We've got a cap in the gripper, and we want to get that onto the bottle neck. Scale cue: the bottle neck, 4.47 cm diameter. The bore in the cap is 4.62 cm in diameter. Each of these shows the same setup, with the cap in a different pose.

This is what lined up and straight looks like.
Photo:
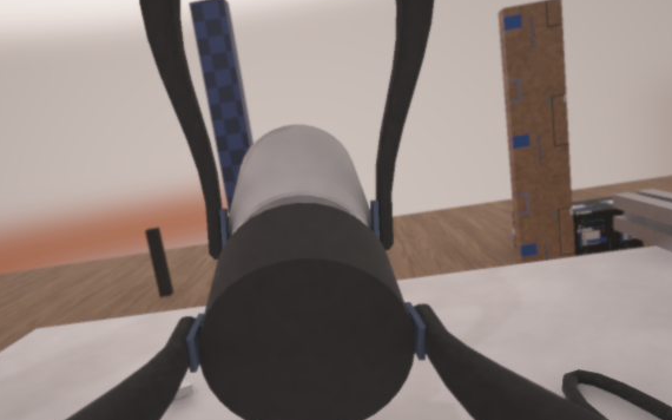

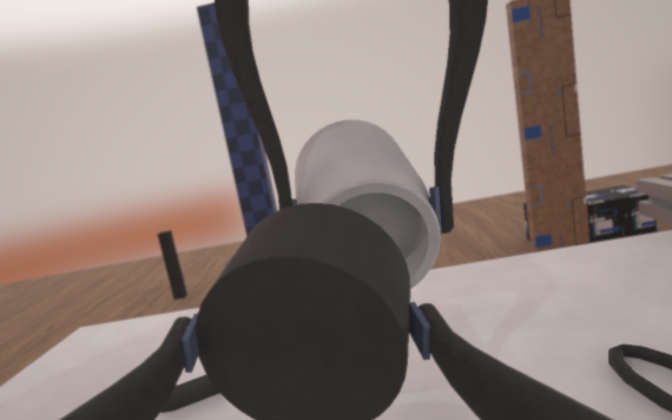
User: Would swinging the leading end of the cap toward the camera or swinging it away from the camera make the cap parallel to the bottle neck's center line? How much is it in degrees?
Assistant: toward, 3°
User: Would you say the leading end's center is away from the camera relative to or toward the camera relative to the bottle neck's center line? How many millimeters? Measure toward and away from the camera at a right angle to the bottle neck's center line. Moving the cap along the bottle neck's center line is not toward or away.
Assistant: toward, 5.5 mm
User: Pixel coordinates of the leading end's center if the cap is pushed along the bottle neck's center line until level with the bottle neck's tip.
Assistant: (315, 242)
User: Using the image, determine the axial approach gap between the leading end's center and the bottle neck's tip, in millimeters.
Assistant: 27.6 mm
